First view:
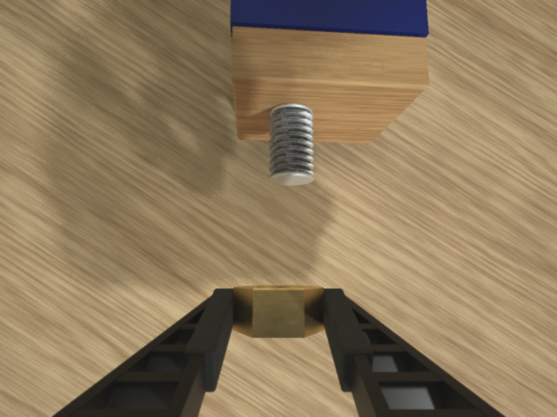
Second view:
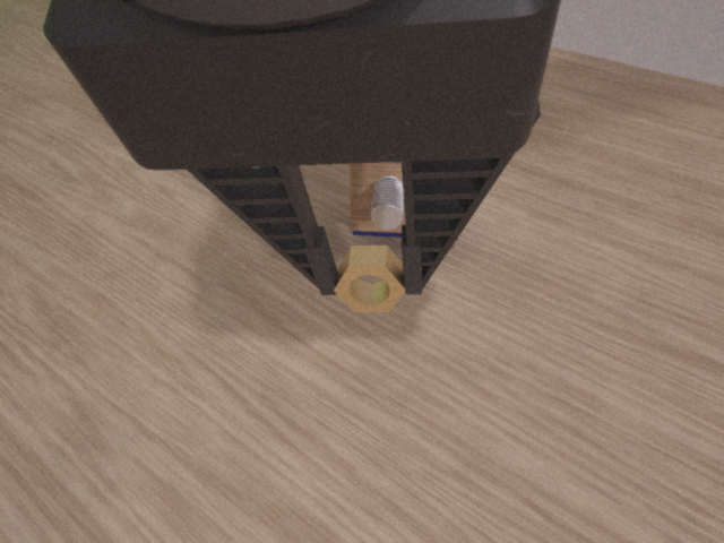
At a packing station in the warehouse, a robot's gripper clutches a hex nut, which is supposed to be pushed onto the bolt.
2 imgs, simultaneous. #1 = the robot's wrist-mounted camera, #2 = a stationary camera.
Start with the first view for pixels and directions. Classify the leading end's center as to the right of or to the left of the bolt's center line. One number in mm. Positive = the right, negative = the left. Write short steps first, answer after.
Leading end at [278, 286], bolt at [291, 180]
Gap along the axis ≈ 35.9 mm
Pushed straight on, it lands at [278, 180]
Its miss has a component of 13.2 px to the left
Scale that way ≈ 2.89 px/mm
Offset = 13.2 / 2.89 = 4.6 mm
Answer: -4.6
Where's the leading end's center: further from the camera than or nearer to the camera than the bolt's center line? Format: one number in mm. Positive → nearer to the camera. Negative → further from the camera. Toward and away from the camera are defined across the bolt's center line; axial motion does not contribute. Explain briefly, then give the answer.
The first view: leading end at [278, 286], bolt at [291, 180]
The second view: leading end at [371, 268], bolt at [386, 218]
Let g be the gap along the axis, d the offset away from the first view's camera, and s the offset to the right in the first view
s ≈ -4.6 mm
In the first view it looks 34.7 mm out along the axis: 0.97 g + 0.24 d = 34.7
In the second view it looks 21.9 mm out along the axis: 0.61 g + 0.79 d - 0.12 s = 21.9
Solving: g = 36.0 mm, d = -0.7 mm
Answer: +0.7
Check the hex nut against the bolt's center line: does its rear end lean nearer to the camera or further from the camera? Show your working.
If it were straight, the hex nut would be seen about 94° from end-on
It's seen about 92° from end-on
Its rear end leans 94 - 92 = 2° nearer to the camera, so its leading end points further from the camera
Answer: Nearer
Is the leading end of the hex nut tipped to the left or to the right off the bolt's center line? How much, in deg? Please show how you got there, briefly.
Leading end at [278, 286]
10 mm back along its center line: [278, 318]
If it were straight, that would be at [278, 318]
The difference has a component of 0.1 px to the right
At about 3.1 px/mm, that's 0.1 / 3.1 = 0.0 mm
Its rear end leans asin(0.0 / 10) = 0° that way
Answer: 0°
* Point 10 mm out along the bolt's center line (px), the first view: [291, 209]
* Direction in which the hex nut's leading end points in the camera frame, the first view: [0.00, -0.98, 0.19]
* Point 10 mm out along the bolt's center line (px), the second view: [385, 231]
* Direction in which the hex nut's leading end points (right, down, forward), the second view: [0.08, -0.67, 0.74]
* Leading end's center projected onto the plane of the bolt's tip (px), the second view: [377, 217]
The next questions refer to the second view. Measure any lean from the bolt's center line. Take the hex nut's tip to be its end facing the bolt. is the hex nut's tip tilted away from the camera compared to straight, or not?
yes
